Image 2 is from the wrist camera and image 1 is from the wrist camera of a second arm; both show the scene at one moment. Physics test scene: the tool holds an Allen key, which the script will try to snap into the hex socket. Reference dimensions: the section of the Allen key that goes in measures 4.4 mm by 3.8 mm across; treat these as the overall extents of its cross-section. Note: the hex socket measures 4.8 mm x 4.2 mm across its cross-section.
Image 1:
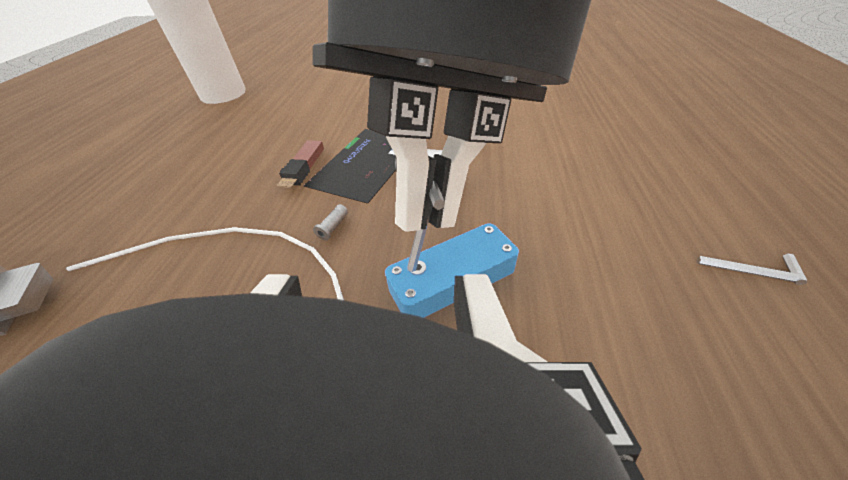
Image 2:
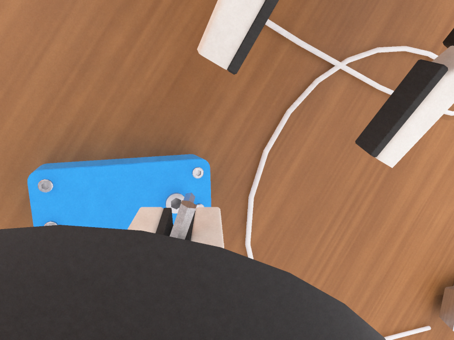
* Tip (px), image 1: [411, 269]
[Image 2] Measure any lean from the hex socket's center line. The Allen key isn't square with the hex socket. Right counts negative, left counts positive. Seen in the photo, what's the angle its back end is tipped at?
20°
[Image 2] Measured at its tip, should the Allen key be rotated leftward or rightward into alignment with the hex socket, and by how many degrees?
Leftward, 20°
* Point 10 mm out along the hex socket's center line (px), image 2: [181, 210]
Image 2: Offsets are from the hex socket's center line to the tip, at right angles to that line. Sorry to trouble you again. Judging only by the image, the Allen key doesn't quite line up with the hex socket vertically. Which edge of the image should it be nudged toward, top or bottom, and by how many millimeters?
Bottom, 3.3 mm
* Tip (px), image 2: [189, 197]
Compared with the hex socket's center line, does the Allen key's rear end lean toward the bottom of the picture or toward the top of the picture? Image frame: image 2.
Down
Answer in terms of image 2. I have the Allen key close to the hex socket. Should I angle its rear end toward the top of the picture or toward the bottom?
Top
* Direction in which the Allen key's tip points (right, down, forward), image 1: [-0.22, 0.82, 0.53]
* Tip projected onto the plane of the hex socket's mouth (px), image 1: [412, 275]
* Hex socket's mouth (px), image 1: [417, 267]
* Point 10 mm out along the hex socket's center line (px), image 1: [415, 253]
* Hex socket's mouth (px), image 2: [176, 203]
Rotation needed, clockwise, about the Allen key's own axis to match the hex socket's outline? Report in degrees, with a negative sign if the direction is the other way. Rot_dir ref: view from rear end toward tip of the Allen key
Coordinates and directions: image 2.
-20
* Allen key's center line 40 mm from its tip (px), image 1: [430, 191]
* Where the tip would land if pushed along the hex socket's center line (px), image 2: [187, 194]
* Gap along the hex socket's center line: 4.6 mm
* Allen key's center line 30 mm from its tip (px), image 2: [178, 233]
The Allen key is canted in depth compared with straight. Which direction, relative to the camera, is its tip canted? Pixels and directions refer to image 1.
Toward the camera
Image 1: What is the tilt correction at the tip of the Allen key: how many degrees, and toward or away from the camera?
12° away from the camera
